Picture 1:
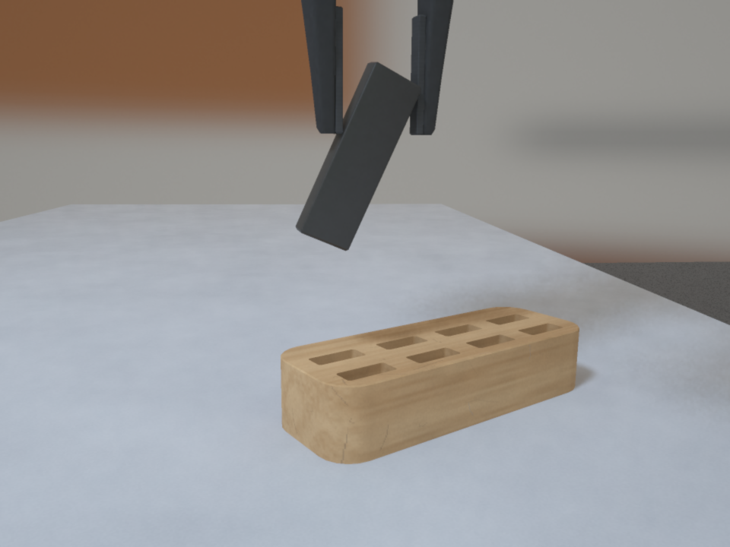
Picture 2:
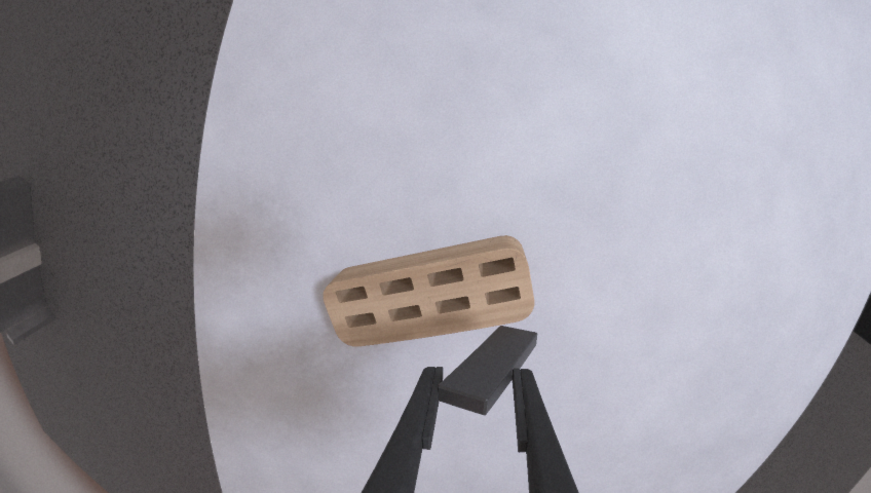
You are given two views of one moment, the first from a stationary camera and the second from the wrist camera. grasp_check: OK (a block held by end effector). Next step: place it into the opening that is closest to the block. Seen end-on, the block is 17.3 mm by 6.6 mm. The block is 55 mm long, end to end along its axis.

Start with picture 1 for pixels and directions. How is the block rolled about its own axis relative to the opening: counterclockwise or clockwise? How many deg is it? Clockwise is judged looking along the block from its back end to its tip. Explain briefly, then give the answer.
Across its tip, its midline runs from (298, 231) to (342, 249)
Matched to the opening, that would run from (300, 232) to (340, 247)
So it's rolled about 13° clockwise
Final answer: clockwise, 13°

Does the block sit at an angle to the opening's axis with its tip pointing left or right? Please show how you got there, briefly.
Tip at (321, 240)
50 mm back along its center line: (388, 90)
If it were straight, that would be at (320, 72)
The difference has a component of 68.9 px right
At about 3.34 px/mm, that's 68.9 / 3.34 = 20.6 mm
Its back end leans asin(20.6 / 50) = 24° that way, so its tip points left
Final answer: left

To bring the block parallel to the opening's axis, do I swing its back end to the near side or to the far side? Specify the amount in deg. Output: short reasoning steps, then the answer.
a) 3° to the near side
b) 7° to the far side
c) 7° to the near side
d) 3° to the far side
If it were straight, the block would be seen about 82° from end-on
It's seen about 85° from end-on
Its back end leans 85 - 82 = 3° to the far side, so its tip points to the near side
Final answer: a

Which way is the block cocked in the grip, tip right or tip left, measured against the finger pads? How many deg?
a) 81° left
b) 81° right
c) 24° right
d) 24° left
d

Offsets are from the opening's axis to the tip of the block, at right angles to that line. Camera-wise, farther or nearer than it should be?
Nearer
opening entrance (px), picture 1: (337, 356)
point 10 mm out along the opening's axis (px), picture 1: (337, 327)
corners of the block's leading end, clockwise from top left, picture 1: (296, 229), (340, 247), (345, 251), (301, 233)
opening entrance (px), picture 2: (502, 295)
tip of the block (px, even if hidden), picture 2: (518, 335)
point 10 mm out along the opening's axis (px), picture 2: (503, 304)
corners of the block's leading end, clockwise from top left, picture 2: (501, 326), (536, 333), (535, 343), (501, 336)
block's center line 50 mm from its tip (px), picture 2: (467, 393)
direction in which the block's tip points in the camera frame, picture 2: [0.51, -0.18, 0.84]
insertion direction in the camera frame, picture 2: [0.11, -0.30, 0.95]
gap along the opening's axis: 38.5 mm
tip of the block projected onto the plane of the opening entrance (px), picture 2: (512, 297)
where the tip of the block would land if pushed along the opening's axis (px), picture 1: (321, 358)
